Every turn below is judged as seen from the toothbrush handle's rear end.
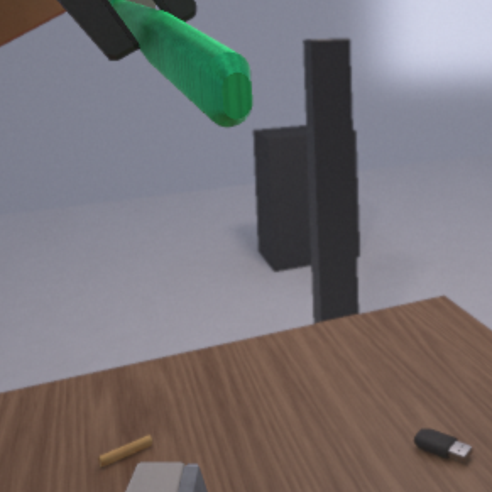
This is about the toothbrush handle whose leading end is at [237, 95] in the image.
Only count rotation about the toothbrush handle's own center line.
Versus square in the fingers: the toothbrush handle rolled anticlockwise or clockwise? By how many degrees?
Anticlockwise, 24 deg
